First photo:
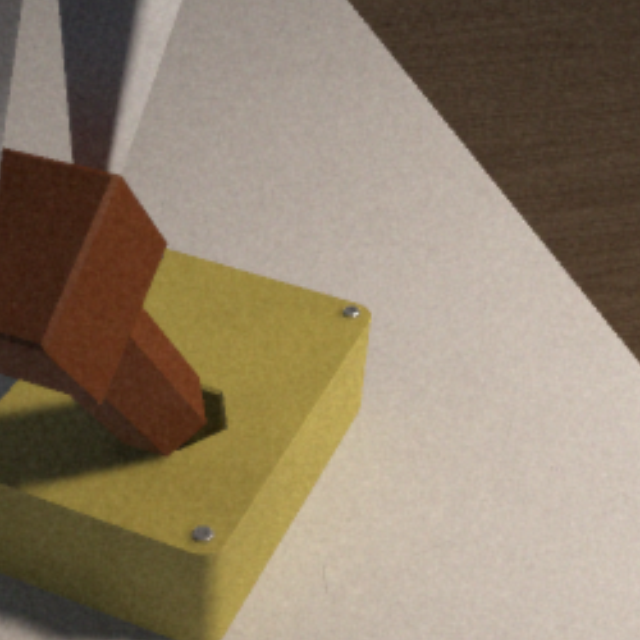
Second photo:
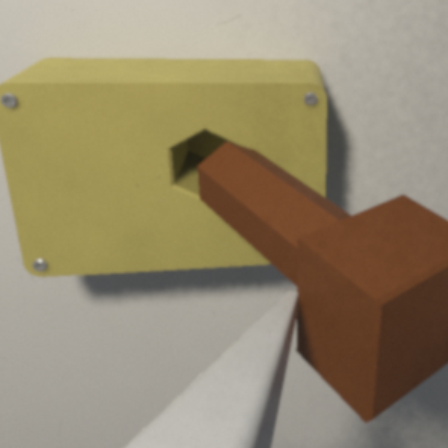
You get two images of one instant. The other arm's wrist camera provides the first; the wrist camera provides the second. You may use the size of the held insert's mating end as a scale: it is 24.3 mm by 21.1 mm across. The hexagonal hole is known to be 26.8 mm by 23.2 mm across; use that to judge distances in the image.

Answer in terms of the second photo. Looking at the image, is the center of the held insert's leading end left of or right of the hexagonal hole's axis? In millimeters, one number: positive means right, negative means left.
6.9
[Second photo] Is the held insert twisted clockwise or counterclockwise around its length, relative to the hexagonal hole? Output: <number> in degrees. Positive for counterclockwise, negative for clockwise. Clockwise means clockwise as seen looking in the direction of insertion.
0.0
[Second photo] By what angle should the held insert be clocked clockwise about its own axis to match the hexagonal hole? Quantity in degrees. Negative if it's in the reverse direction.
0.0
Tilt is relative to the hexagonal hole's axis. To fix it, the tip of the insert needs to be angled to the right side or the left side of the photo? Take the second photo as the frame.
It needs to be angled to the right side.
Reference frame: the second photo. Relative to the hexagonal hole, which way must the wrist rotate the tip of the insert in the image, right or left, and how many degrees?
Right, 32.7 degrees
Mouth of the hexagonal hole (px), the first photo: [174, 411]
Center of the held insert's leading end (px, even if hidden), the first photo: [161, 410]
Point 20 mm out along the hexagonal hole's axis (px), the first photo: [173, 347]
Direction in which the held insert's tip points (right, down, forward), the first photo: [0.24, 0.30, 0.92]
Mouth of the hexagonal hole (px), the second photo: [207, 167]
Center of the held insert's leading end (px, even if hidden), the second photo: [227, 173]
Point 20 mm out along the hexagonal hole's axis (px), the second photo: [199, 194]
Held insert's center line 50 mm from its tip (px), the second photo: [315, 242]
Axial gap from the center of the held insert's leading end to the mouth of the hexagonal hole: 6.0 mm
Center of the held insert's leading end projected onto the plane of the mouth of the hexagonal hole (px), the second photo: [229, 166]
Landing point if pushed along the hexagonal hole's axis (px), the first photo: [162, 428]
